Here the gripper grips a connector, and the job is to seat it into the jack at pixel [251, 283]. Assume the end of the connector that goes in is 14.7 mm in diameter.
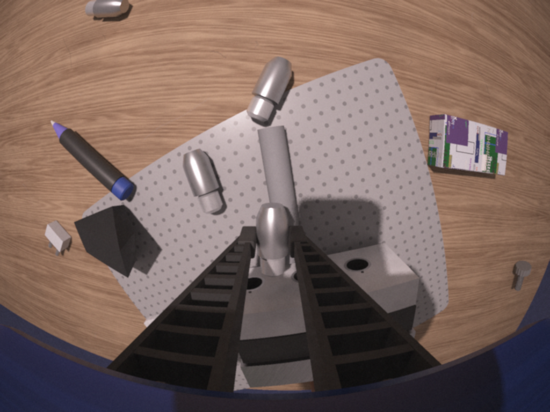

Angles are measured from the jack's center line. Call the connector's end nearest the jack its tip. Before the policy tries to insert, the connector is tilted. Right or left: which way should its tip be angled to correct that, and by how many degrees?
Right, 9 degrees

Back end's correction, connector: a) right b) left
b

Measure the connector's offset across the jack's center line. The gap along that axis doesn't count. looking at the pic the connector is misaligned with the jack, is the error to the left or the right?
to the right

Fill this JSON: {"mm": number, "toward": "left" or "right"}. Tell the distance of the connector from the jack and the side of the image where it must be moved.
{"mm": 15, "toward": "left"}

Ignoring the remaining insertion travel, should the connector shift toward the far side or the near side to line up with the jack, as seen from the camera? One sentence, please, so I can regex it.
It should shift toward the far side.
